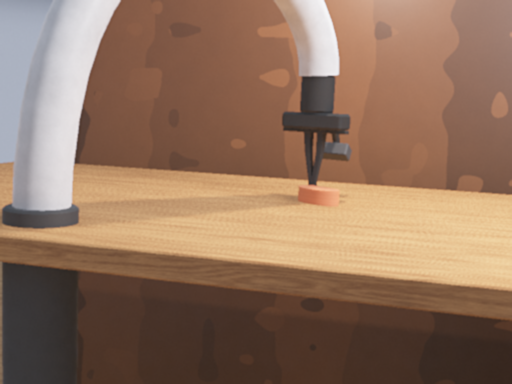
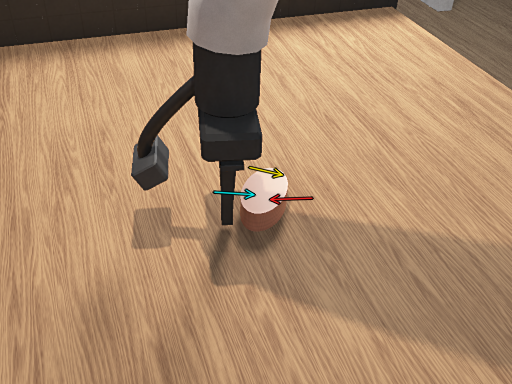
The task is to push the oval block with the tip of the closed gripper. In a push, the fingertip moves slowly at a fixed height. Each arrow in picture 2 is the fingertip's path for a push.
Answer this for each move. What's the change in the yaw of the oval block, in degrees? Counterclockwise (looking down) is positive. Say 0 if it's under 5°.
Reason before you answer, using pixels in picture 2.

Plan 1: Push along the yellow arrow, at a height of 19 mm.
Center of mass: [264, 198]
Path: [249, 167] to [282, 174]
Looking along the push, its line passes 40 mm left of the center of mass.
Pushing on the left turns it clockwise.
Answer: -22
